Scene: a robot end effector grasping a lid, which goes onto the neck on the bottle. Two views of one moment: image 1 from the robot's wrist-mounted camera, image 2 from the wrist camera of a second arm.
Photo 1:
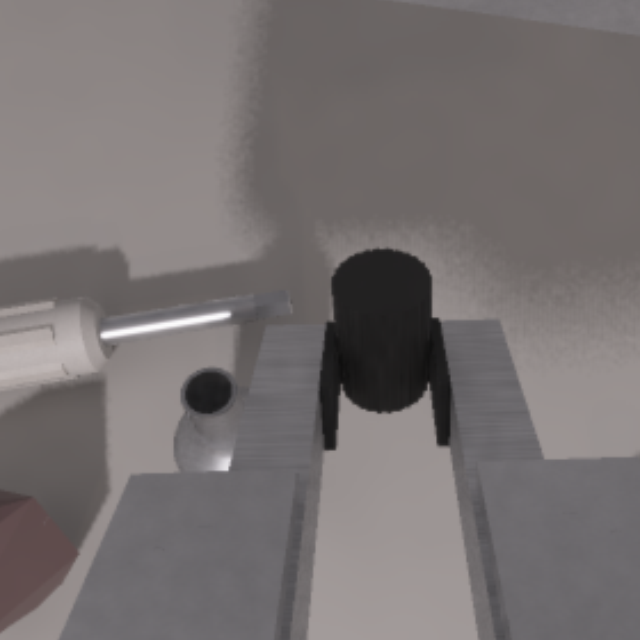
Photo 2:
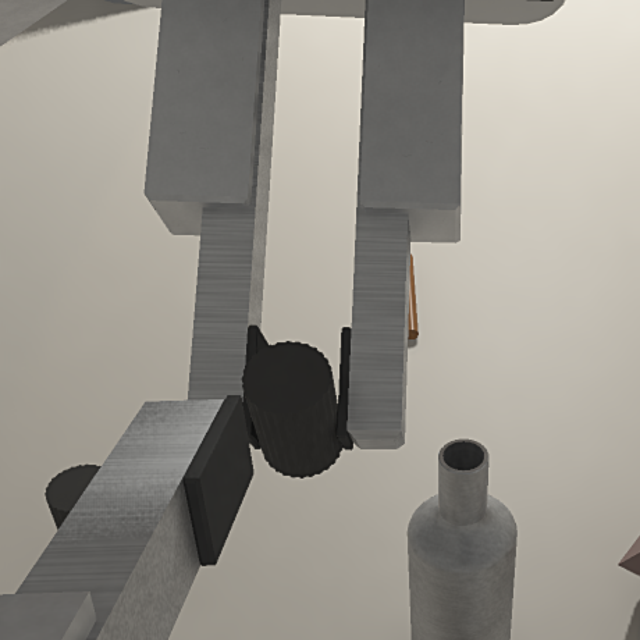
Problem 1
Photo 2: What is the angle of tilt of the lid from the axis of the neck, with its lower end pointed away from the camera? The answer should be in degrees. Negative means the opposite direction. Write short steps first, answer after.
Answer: If it were straight, the lid would be seen about 46° from end-on
It's seen about 32° from end-on
Its tail end leans 46 - 32 = 14° closer to the camera, so its lower end points farther from the camera
So: 14
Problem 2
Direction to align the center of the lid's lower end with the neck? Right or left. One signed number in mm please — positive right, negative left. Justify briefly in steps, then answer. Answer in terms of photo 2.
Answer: Lower end at (303, 443), neck at (463, 455)
Gap along the axis ≈ 3.3 mm
Pushed straight on, it lands at (304, 454)
Its miss has a component of 158.8 px left
Scale that way ≈ 4.73 px/mm
Offset = 158.8 / 4.73 = 33.6 mm
So: 33.6
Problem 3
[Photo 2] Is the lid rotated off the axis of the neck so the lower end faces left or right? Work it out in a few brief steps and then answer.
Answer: Lower end at (303, 443)
20 mm back along its center line: (290, 390)
If it were straight, that would be at (293, 370)
The difference has a component of 2.8 px left
At about 5.24 px/mm, that's 2.8 / 5.24 = 0.5 mm
Its tail end leans asin(0.5 / 20) = 1° that way, so its lower end points right
So: right
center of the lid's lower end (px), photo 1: (384, 378)
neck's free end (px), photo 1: (208, 392)
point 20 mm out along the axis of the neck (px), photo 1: (184, 342)
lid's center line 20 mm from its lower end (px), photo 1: (382, 301)
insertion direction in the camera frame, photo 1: [-0.02, 0.47, 0.88]
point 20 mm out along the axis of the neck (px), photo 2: (464, 385)
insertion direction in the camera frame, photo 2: [-0.07, 0.74, 0.67]
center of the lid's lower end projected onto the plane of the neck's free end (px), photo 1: (385, 385)
